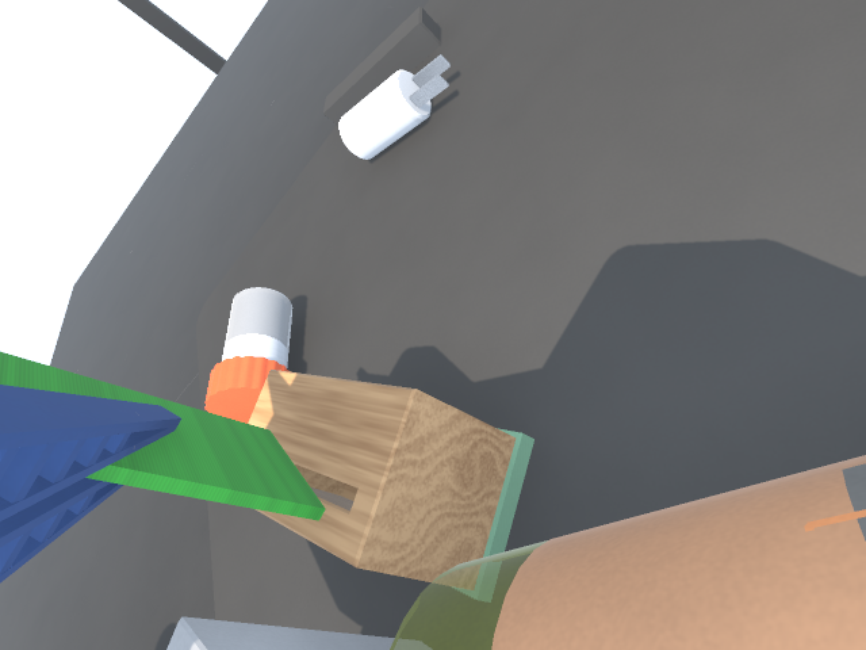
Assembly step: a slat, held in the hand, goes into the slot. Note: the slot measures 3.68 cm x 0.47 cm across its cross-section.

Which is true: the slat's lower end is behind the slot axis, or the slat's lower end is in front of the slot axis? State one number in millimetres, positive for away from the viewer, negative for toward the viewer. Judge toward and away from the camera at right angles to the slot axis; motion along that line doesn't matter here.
2.0

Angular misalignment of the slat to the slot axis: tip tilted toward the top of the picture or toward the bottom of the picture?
Up

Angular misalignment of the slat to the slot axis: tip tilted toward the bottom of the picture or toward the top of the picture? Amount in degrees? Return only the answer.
3° up

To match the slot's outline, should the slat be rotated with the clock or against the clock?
against

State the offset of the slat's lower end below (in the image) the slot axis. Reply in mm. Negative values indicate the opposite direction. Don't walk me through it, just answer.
-1.1

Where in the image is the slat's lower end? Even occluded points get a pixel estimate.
(292, 470)

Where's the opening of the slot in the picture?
(307, 480)

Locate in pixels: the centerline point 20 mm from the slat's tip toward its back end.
(212, 451)

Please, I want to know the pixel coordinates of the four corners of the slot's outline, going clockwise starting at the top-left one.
(274, 456), (356, 487), (348, 510), (267, 474)

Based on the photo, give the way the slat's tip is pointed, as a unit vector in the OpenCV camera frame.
[0.68, 0.36, 0.64]

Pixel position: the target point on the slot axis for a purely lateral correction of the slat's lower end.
(295, 477)
